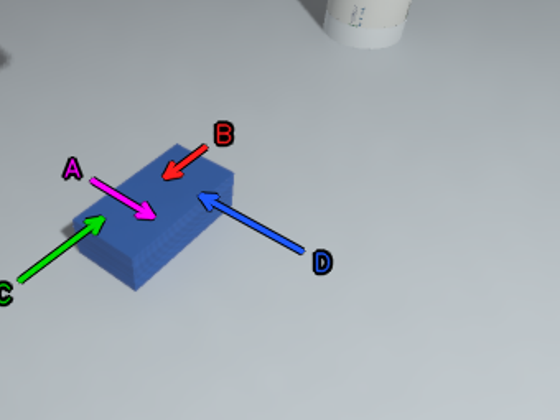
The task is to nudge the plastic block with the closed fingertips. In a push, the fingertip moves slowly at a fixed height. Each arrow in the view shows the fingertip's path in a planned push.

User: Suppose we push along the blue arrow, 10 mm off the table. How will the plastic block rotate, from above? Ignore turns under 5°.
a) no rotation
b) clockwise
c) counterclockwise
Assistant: c
